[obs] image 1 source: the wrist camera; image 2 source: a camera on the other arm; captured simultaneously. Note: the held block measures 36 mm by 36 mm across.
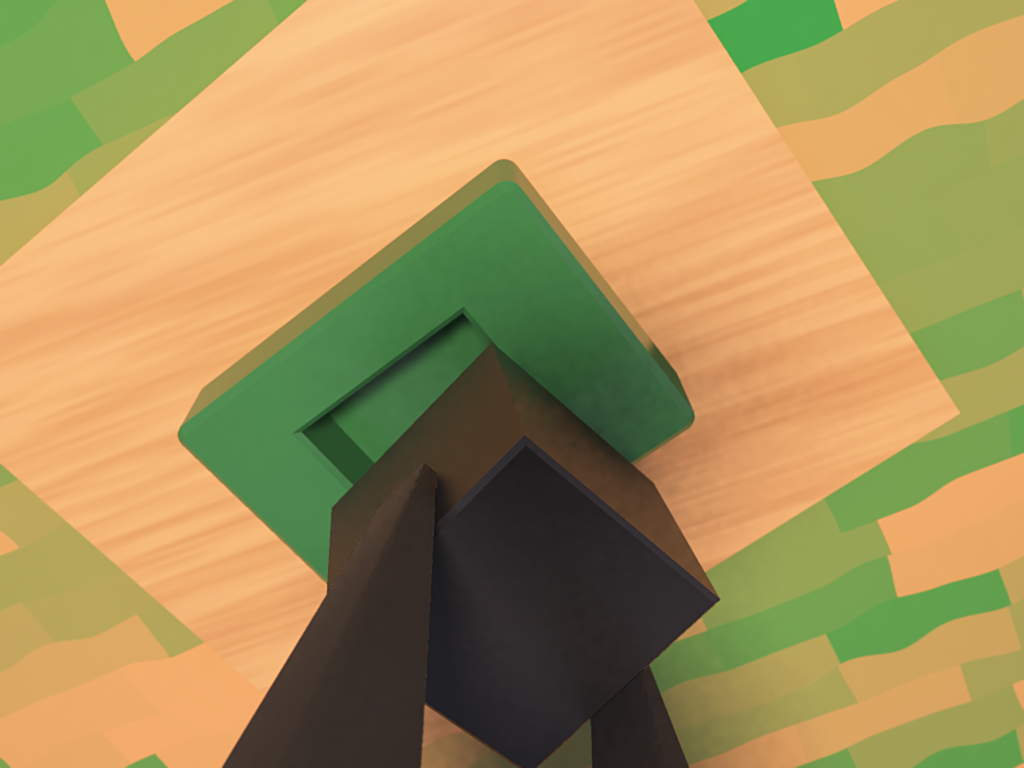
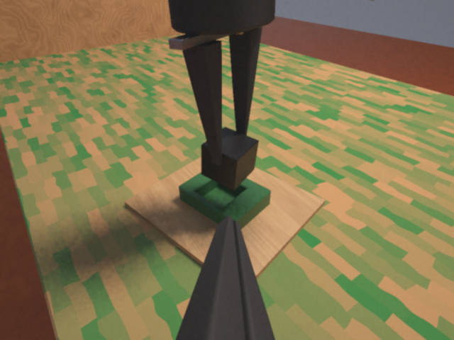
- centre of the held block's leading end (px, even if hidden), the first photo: (495, 492)
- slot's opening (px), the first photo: (446, 449)
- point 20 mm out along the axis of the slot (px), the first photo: (443, 507)
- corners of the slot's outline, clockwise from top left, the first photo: (300, 434), (462, 314), (588, 463), (431, 569)
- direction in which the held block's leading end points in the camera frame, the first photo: [-0.13, -0.37, 0.92]
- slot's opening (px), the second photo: (220, 189)
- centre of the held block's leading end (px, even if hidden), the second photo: (228, 172)
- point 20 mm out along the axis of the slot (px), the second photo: (220, 173)
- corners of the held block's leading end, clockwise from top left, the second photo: (202, 174), (223, 156), (253, 170), (233, 190)
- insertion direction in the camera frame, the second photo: [0.01, 0.81, 0.58]
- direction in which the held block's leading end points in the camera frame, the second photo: [-0.06, 0.76, 0.65]
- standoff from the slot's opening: 25.9 mm
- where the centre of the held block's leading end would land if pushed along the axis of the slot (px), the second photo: (228, 193)
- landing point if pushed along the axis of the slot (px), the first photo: (492, 418)
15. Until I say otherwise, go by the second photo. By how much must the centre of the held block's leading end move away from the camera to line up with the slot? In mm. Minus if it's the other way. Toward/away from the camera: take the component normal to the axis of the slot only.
7.2
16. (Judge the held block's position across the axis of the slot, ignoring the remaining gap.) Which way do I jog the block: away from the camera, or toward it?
away
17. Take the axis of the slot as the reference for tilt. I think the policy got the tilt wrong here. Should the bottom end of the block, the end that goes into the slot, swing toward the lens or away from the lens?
toward
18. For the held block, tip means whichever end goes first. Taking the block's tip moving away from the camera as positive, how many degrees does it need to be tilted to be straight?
-5°
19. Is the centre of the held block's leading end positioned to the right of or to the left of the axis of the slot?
right
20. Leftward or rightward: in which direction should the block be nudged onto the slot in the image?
Leftward
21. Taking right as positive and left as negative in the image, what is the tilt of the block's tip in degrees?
-4°
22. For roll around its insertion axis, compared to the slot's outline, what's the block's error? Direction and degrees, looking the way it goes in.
Counterclockwise 8°
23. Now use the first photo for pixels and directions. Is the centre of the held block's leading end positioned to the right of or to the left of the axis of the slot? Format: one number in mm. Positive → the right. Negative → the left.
8.3
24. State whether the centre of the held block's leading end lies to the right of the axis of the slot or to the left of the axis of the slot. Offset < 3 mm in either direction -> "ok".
right
